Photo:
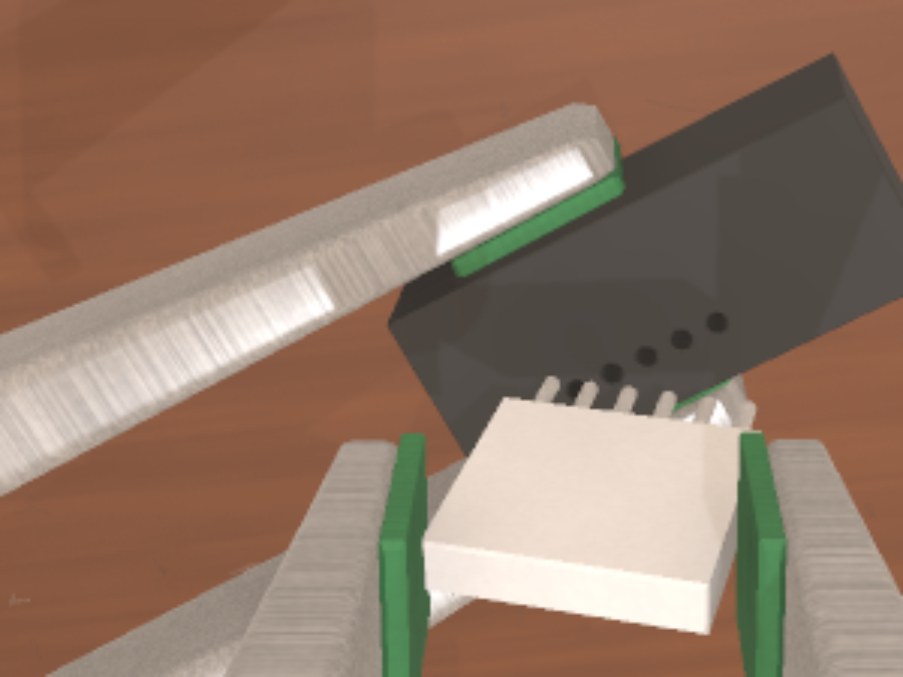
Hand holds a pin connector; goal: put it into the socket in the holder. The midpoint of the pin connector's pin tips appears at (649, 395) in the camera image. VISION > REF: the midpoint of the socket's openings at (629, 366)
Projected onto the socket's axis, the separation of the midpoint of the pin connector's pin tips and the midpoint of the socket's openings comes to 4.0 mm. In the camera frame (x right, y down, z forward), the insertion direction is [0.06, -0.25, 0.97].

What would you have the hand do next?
Tilt the pin connector's rear end 11° right and 9° to the near side, pivoting on its leading end. Turn it 29° counterclockwise, as seen from its rear end. Shift the pin connector 2.0 mm left and 0.8 mm to the near side. Then slide it straight in.

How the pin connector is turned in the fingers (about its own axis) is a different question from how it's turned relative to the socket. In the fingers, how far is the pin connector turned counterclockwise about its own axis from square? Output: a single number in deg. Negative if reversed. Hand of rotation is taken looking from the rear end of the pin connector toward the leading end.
1
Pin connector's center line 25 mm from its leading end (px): (569, 572)
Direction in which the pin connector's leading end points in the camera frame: [0.26, -0.37, 0.89]
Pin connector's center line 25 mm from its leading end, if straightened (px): (638, 537)
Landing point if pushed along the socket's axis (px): (650, 376)
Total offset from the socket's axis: 2.2 mm
